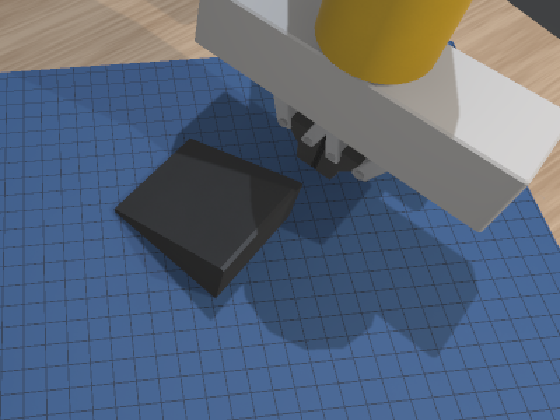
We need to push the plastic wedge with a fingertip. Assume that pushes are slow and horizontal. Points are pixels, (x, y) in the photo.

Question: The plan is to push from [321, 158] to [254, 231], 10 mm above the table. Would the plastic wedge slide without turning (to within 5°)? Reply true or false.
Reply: false
